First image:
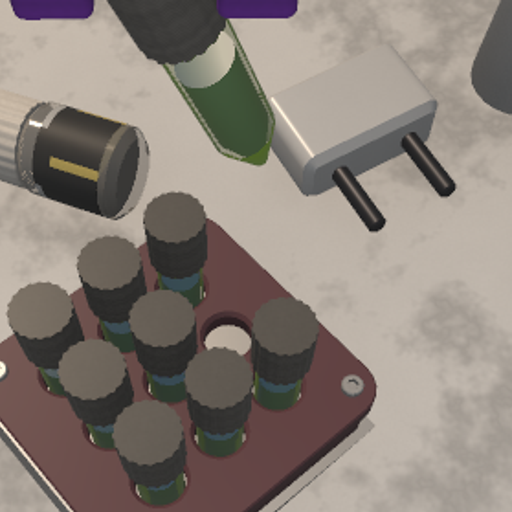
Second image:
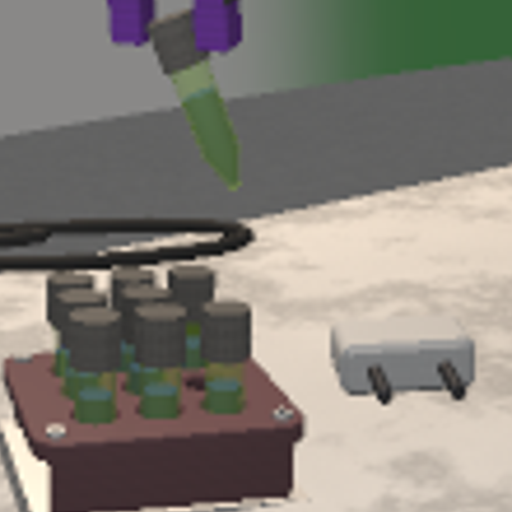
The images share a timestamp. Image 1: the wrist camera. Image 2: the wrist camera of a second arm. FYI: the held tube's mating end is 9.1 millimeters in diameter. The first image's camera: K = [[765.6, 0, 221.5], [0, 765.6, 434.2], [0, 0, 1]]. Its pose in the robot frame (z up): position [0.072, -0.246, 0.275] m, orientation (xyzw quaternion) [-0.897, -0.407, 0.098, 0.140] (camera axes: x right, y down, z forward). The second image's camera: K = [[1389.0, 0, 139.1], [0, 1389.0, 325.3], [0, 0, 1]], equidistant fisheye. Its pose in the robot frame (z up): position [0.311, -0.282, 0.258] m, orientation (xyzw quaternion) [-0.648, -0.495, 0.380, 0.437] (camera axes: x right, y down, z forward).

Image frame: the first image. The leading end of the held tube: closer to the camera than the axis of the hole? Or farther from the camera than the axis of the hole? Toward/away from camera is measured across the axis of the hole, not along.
Farther
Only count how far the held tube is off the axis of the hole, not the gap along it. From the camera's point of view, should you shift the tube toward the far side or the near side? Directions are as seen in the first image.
The near side
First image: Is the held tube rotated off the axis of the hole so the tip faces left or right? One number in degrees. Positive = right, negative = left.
19
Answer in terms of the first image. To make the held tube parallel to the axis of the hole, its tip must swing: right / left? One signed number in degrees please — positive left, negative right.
19
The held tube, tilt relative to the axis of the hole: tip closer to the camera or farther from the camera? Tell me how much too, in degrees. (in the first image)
11° farther
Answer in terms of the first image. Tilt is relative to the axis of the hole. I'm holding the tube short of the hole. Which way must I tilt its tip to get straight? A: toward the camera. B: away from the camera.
A
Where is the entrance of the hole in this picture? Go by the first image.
(228, 335)
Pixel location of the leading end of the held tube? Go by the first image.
(260, 158)
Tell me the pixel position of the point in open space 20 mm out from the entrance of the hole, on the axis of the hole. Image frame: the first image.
(228, 280)
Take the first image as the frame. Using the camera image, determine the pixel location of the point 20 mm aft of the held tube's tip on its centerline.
(213, 74)
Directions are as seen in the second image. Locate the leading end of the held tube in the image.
(234, 186)
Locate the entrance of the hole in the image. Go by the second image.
(206, 382)
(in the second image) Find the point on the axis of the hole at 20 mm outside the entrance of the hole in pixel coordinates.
(208, 302)
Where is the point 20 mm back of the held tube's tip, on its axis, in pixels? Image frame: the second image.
(203, 106)
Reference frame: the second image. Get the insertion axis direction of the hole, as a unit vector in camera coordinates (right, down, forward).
[-0.01, 0.95, 0.32]
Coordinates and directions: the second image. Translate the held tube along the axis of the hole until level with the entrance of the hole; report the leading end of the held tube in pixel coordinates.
(228, 382)
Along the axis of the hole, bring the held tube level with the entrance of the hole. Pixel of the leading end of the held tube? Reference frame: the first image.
(251, 323)
